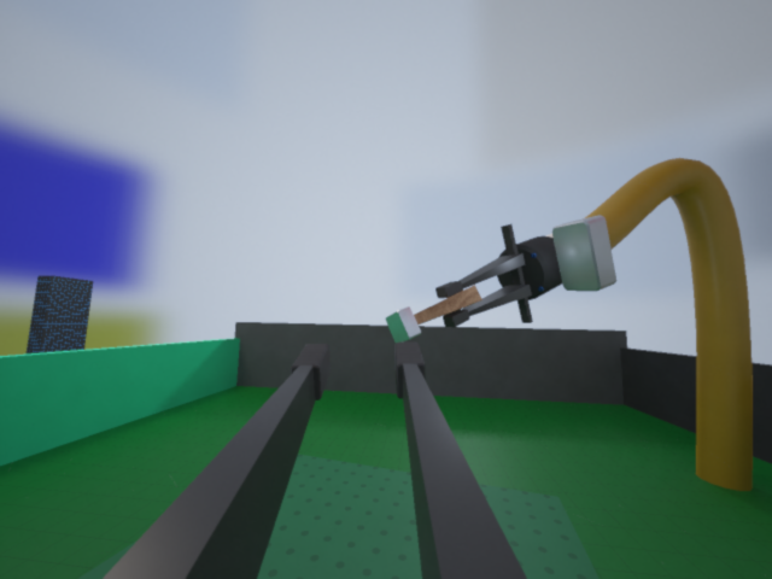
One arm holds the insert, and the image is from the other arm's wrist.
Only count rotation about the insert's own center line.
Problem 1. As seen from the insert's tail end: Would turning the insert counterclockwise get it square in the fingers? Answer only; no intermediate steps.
yes
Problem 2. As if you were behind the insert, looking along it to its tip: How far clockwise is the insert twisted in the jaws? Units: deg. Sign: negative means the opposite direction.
17
